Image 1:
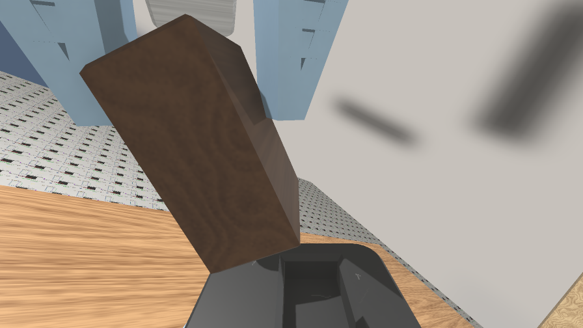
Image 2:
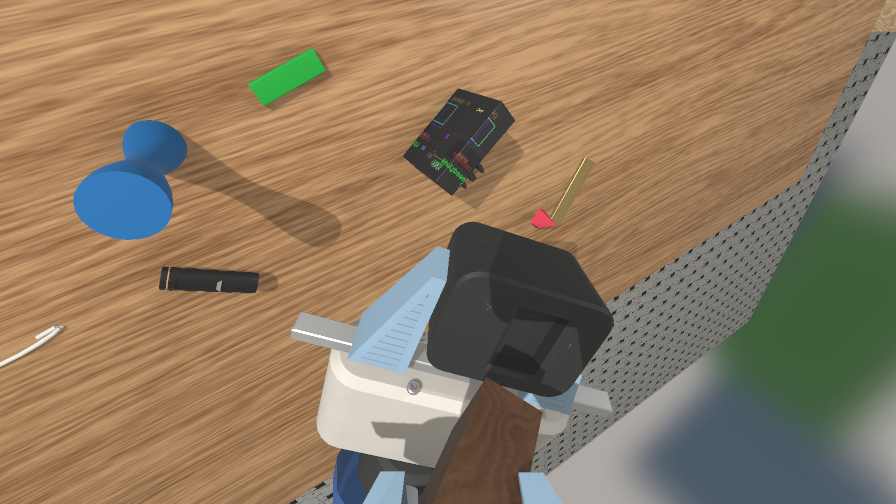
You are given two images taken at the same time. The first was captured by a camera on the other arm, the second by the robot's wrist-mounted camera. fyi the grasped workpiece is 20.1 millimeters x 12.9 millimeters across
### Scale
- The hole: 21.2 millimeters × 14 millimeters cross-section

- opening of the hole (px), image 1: (315,288)
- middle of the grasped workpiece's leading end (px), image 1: (265,219)
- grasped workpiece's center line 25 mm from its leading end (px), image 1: (192,77)
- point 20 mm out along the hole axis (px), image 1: (318,204)
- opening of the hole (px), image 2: (528,346)
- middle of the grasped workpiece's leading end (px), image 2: (494,418)
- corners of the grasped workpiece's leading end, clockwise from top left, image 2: (488,378), (538,409), (500,455), (456,426)
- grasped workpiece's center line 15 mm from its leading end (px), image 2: (472,482)
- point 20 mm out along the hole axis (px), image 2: (547,411)
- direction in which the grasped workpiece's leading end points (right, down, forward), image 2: [0.38, -0.37, 0.84]
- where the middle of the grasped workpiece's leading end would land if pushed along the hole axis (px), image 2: (486,353)
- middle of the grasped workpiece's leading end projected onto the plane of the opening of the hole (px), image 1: (268,312)
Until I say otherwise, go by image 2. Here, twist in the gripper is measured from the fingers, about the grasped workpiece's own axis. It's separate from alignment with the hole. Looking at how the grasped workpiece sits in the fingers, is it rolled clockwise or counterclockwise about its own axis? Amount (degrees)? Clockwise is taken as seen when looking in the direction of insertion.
clockwise, 21.7°
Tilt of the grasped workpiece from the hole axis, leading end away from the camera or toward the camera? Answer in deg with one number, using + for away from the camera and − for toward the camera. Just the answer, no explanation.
8.8
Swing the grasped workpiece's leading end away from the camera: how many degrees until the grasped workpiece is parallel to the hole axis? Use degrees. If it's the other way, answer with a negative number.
-8.8
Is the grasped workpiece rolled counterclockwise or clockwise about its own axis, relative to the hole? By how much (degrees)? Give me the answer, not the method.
clockwise, 2.1°
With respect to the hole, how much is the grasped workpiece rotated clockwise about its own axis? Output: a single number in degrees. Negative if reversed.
2.1
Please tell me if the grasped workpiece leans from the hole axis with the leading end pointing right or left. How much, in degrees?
right, 20.9°
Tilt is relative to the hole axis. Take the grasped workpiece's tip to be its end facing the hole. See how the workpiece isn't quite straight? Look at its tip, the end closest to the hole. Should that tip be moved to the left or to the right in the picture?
Left
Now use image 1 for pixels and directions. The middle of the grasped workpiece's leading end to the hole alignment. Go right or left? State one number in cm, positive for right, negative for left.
0.96
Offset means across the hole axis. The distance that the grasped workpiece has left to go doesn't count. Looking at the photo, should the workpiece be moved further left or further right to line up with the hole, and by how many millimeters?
Further right, 9.6 mm
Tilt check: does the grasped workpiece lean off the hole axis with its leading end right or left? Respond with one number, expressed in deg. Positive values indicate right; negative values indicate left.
22.2
